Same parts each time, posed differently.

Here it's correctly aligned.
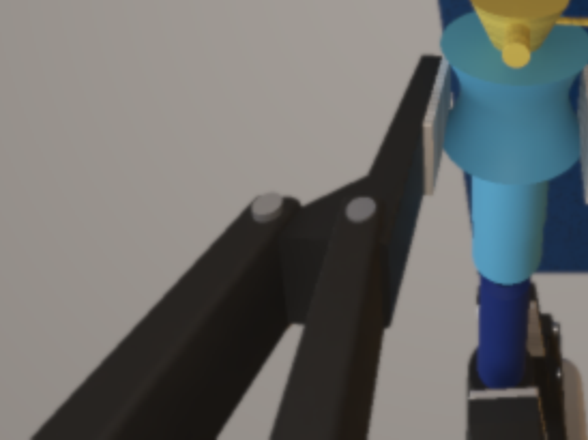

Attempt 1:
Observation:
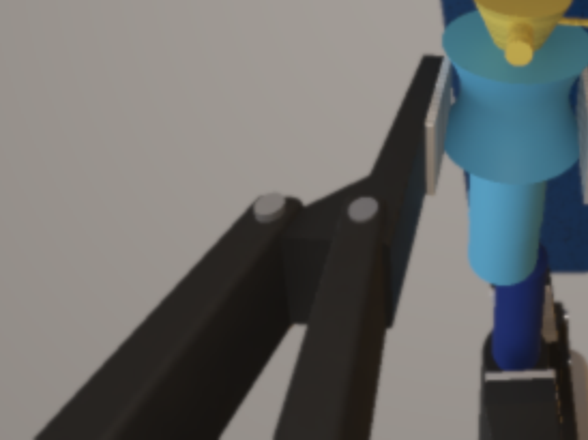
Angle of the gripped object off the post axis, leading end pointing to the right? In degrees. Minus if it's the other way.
-1
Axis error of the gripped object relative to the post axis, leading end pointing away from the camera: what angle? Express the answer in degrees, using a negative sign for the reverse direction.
0
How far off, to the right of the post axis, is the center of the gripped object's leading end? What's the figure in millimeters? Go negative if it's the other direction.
-5.6
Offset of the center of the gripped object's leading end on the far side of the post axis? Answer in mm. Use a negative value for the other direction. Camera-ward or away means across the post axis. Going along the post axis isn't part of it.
-2.1
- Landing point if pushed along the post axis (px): (502, 256)

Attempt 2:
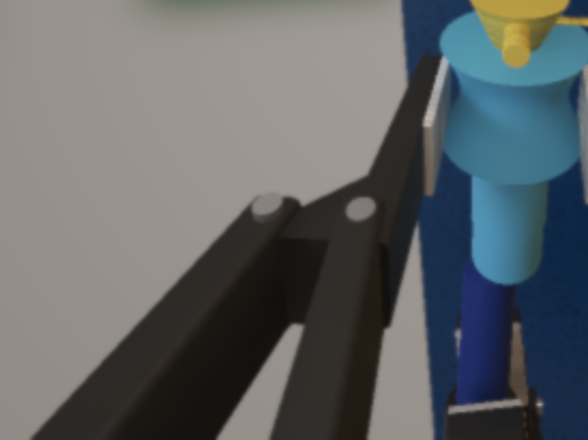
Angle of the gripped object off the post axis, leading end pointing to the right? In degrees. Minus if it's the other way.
1
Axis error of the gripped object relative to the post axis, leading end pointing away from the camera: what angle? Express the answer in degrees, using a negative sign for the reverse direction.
17
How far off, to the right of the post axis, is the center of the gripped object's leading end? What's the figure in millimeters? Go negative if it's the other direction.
4.4
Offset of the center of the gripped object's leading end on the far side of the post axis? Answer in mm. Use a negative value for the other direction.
-0.1
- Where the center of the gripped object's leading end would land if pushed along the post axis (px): (506, 263)

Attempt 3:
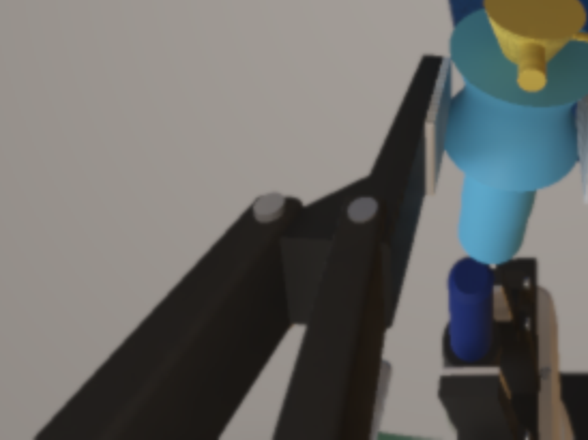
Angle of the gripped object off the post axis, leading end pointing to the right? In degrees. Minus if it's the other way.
-7
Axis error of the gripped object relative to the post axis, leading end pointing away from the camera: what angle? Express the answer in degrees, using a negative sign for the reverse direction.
-3
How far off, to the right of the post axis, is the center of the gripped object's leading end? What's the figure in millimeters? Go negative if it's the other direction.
5.9
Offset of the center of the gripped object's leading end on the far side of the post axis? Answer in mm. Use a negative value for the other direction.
-0.8
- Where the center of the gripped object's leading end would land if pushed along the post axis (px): (489, 278)

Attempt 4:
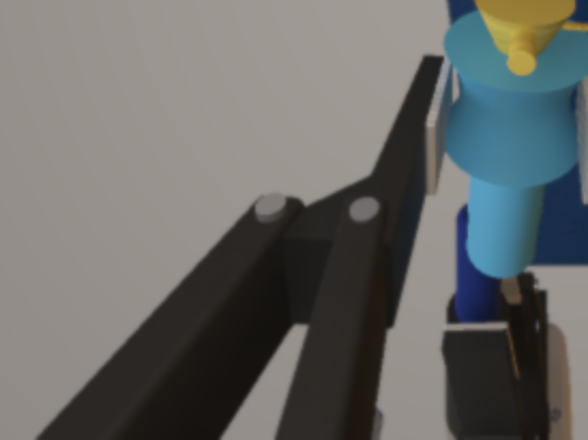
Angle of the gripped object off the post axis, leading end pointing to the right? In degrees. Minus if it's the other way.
-2
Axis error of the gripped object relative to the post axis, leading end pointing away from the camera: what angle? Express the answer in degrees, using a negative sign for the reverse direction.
3
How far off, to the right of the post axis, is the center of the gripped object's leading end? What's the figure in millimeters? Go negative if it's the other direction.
6.3
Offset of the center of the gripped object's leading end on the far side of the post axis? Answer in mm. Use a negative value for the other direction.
-11.8
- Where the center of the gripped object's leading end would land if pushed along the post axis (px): (501, 247)

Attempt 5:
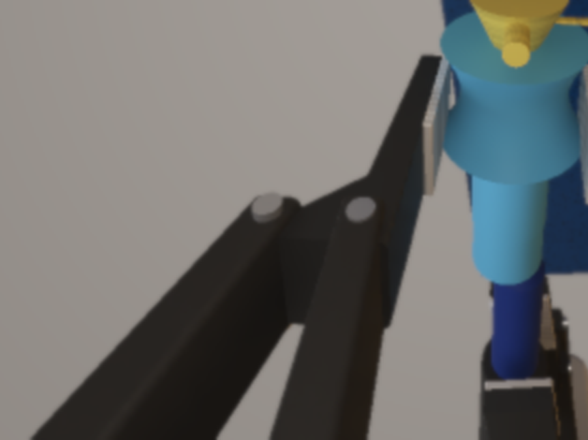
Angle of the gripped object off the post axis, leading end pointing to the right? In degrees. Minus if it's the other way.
0
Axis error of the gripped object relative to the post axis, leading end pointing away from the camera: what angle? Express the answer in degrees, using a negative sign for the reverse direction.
0
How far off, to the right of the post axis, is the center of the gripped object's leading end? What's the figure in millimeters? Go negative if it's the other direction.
-3.9
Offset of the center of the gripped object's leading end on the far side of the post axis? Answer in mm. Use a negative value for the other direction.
-2.7
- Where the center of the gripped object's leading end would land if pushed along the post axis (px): (506, 269)

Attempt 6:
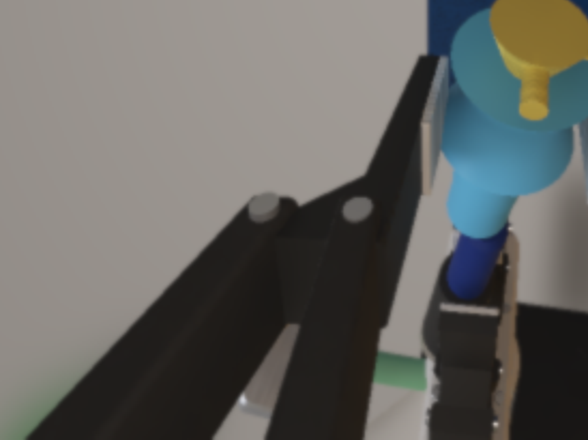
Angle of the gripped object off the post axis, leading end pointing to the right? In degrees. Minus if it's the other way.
0
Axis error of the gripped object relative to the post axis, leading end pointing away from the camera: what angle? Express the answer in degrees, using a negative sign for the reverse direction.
0
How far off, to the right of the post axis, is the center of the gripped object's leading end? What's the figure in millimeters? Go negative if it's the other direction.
-4.7
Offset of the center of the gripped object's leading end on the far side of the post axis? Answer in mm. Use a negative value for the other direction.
-2.1
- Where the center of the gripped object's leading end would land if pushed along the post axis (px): (471, 224)

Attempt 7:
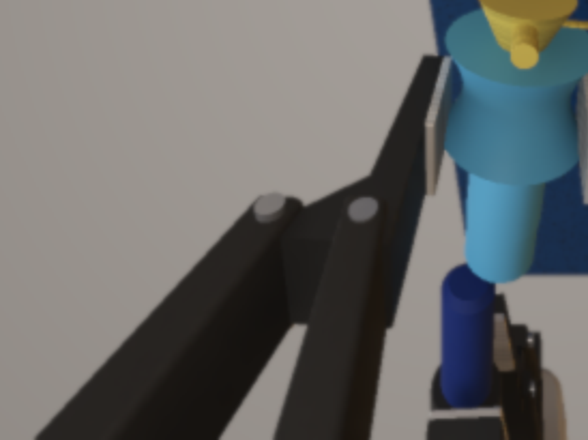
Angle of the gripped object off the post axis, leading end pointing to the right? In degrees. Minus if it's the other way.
-3
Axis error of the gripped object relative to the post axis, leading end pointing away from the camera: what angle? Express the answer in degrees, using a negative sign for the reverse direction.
0
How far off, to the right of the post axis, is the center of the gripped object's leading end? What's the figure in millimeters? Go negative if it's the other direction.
7.9
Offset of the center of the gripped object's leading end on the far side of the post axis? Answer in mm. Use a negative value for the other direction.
7.5
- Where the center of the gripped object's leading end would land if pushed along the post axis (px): (498, 256)
